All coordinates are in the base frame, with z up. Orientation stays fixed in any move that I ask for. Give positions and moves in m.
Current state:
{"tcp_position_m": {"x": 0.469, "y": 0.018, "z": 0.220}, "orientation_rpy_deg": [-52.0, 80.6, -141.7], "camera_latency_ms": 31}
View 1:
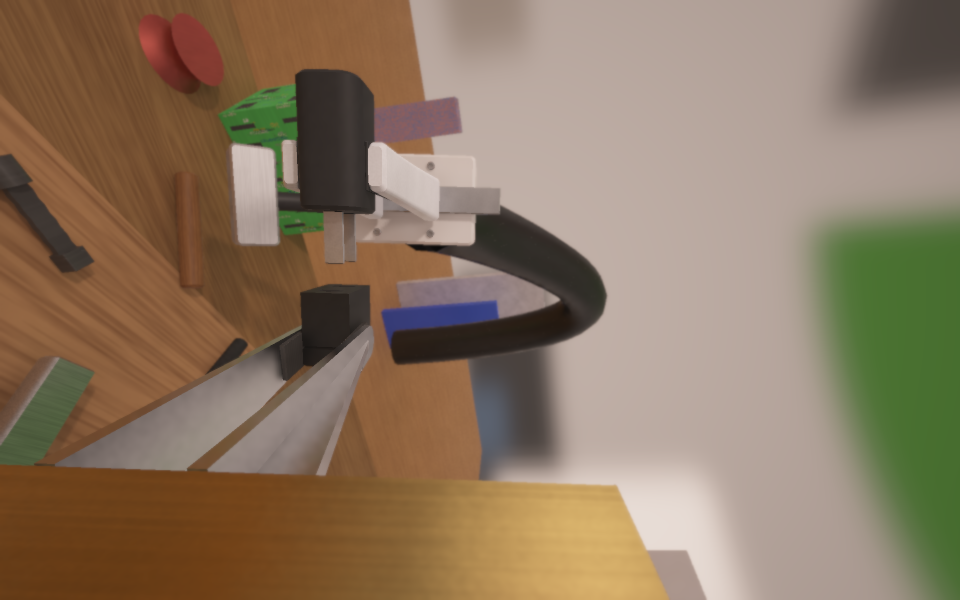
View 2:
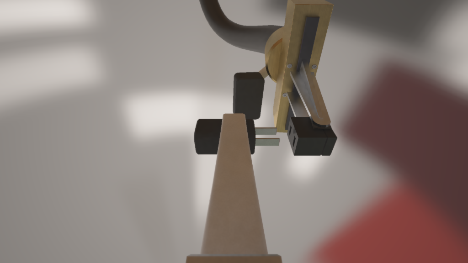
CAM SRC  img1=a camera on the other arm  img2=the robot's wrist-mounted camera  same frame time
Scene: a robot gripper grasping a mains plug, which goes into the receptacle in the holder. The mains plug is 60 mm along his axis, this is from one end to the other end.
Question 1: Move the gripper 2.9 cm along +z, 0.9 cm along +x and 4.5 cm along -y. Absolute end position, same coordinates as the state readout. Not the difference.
{"x": 0.478, "y": -0.027, "z": 0.249}
